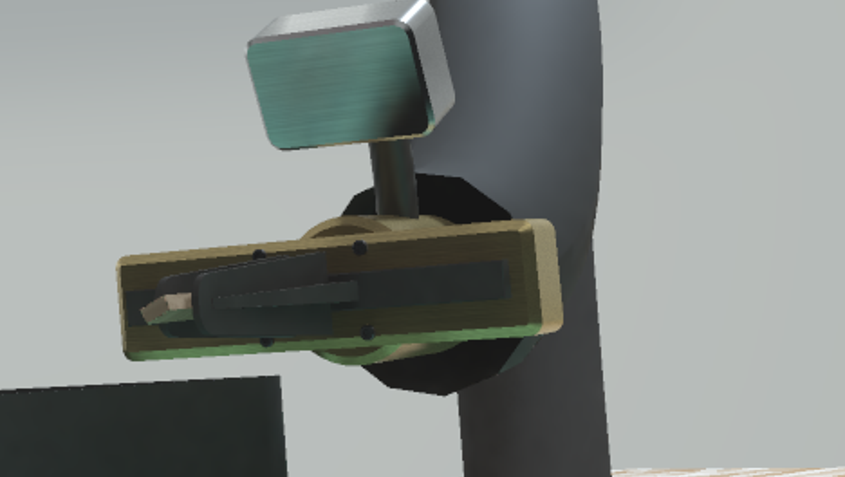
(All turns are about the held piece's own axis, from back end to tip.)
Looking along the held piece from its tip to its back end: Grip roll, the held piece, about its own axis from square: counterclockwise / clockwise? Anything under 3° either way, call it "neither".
counterclockwise
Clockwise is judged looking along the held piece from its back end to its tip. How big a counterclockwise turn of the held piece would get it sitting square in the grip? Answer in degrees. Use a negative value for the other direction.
24
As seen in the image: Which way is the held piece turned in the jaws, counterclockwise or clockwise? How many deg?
24° counterclockwise
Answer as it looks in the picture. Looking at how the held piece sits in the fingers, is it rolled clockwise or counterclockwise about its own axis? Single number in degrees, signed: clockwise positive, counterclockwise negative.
-24
